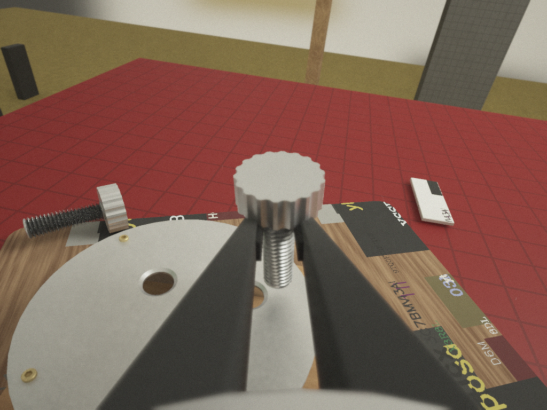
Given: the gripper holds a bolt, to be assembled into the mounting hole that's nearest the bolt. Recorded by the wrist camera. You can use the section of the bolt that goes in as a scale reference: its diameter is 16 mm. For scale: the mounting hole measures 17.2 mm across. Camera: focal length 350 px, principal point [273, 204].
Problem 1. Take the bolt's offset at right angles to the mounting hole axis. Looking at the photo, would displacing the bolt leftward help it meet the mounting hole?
Yes

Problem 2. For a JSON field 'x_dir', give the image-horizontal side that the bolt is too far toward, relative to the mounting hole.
right

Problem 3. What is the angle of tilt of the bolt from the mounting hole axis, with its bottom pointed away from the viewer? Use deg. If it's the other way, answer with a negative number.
+3

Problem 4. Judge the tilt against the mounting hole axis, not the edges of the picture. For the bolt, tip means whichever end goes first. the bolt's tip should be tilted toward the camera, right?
yes

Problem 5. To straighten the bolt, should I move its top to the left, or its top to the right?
Top to the right

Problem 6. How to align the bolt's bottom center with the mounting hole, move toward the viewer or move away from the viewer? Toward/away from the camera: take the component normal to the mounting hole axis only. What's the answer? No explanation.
Toward

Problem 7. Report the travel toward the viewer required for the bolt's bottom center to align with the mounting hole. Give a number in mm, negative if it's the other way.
+2.2
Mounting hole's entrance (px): [249, 294]
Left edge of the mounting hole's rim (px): [233, 292]
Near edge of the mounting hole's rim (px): [247, 306]
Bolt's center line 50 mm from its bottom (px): [279, 205]
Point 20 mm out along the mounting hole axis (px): [250, 269]
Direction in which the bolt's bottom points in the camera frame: [0.00, 0.78, 0.62]
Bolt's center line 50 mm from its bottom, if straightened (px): [288, 202]
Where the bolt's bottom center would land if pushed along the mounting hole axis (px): [275, 294]
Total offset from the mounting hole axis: 15.0 mm
